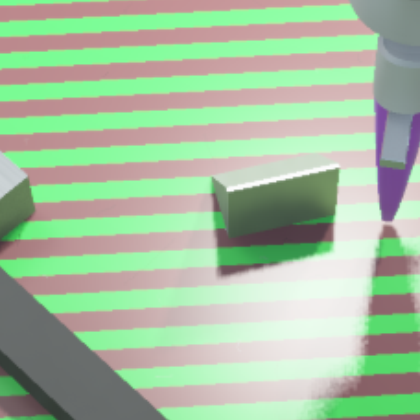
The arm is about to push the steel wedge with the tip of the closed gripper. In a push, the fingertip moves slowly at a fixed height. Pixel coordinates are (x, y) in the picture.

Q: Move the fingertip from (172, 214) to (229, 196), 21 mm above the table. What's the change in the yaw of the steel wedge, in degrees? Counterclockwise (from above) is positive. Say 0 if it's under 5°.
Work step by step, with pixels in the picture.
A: In the picture, it goes mostly right.
The center of mass is at (276, 188). Projected to the push's height, it's at (276, 181).
The push's line passes through the center of mass.
Pushing right, through the center of mass, slides it with almost no turn.
Answer: 0
